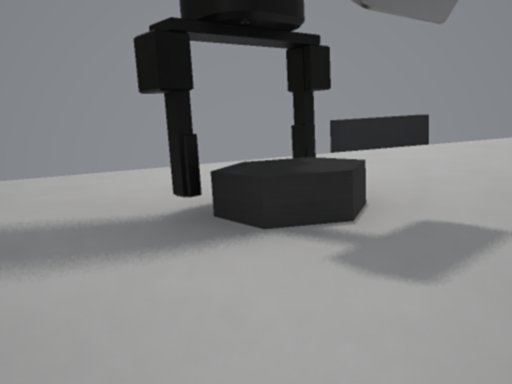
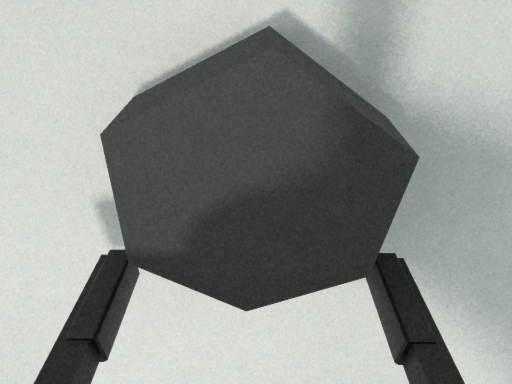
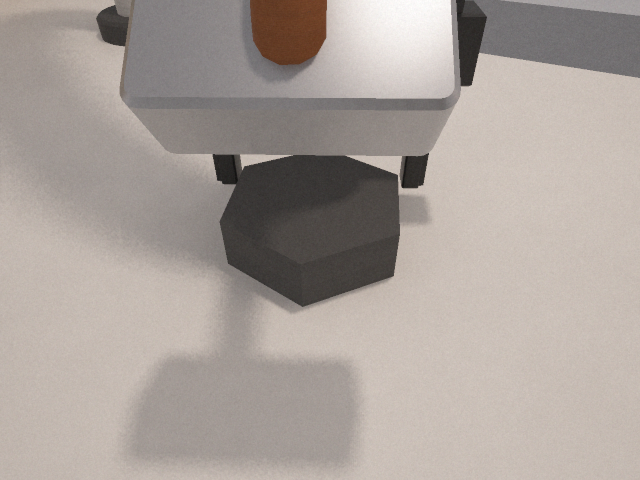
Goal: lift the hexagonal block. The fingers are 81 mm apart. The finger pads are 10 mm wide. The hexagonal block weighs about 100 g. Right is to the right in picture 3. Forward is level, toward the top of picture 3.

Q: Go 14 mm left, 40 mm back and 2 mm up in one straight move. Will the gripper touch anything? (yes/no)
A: yes
